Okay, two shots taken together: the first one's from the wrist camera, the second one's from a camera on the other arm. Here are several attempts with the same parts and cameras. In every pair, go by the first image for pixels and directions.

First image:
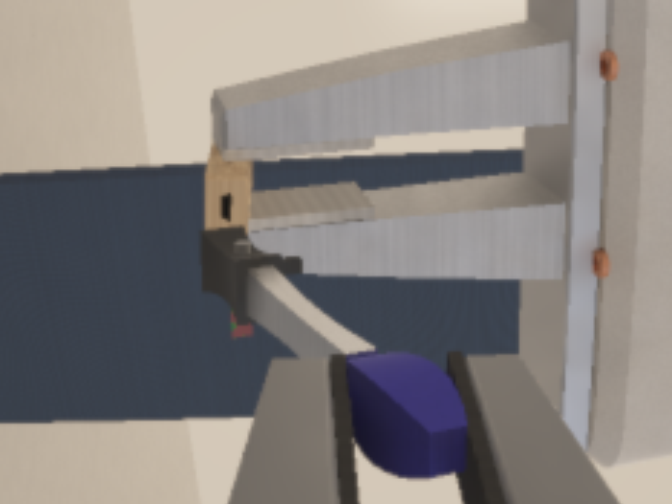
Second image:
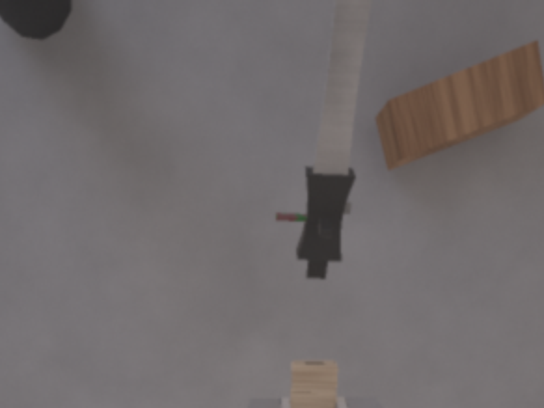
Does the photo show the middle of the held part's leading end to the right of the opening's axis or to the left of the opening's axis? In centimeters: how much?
0.1 cm left
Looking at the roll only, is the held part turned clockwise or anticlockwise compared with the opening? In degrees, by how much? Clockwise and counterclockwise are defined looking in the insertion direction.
1.6 deg anticlockwise
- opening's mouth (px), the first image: (225, 207)
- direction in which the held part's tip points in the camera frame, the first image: [-0.39, -0.25, 0.89]

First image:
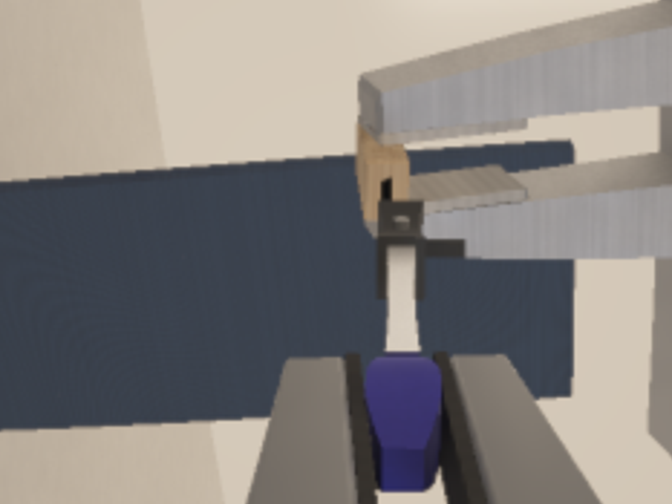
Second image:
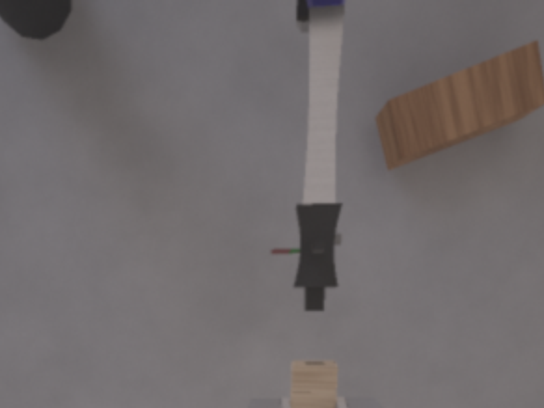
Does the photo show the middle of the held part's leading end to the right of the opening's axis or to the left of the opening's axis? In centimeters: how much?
0.1 cm right
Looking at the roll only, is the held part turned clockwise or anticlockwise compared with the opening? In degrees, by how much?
0.0 deg
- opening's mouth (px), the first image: (386, 191)
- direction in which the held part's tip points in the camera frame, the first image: [0.04, -0.33, 0.94]

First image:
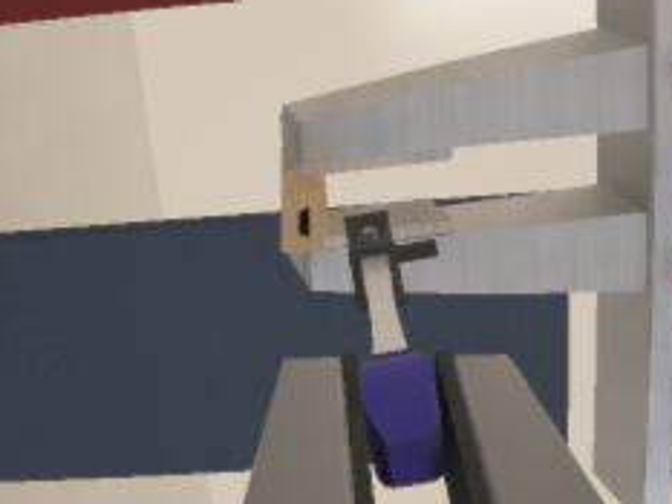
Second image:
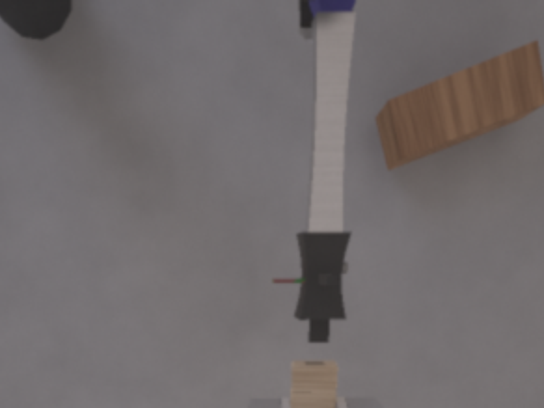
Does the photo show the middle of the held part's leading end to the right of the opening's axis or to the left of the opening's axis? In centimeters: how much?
0.9 cm right
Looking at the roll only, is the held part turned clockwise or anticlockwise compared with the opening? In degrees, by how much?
9.9 deg anticlockwise
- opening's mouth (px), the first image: (303, 222)
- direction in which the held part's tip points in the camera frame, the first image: [-0.03, -0.29, 0.96]

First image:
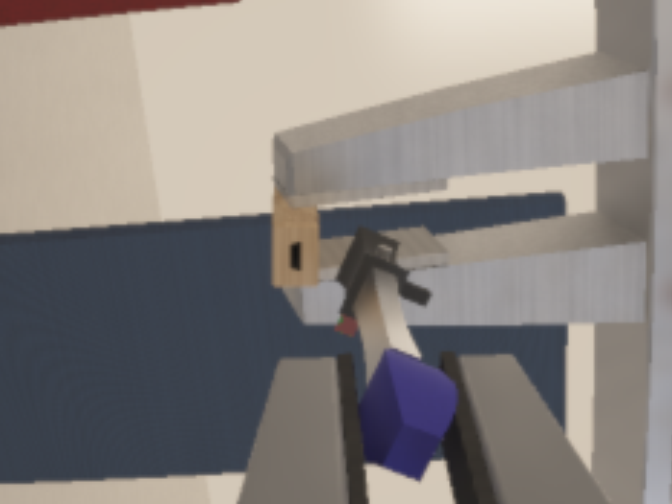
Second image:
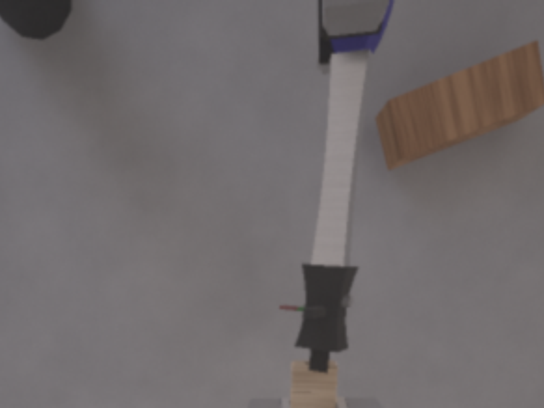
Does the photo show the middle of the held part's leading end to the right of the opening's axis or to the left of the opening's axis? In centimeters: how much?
1.0 cm right
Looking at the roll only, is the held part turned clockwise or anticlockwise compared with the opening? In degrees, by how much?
23.9 deg clockwise
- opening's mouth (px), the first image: (295, 256)
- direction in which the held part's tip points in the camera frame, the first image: [-0.04, -0.24, 0.97]

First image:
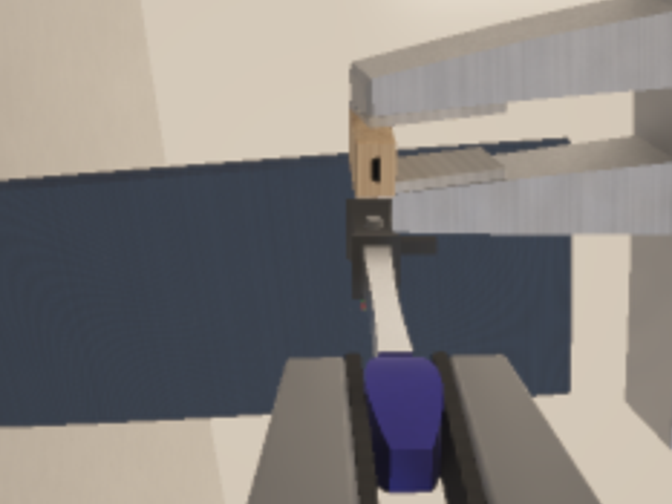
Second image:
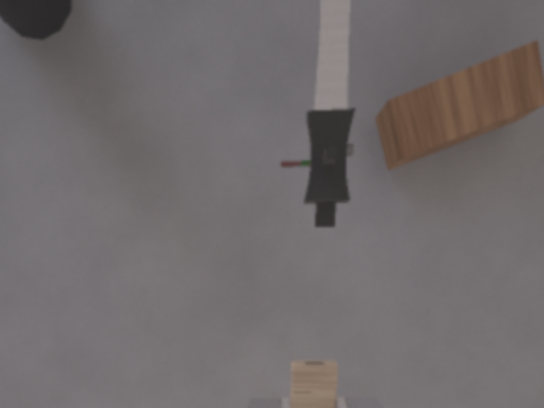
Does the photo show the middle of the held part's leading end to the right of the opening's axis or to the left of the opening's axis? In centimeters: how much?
0.3 cm left
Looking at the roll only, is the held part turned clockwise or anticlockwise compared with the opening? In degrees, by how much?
0.0 deg
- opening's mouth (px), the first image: (375, 169)
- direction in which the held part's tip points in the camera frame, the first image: [-0.04, -0.33, 0.94]
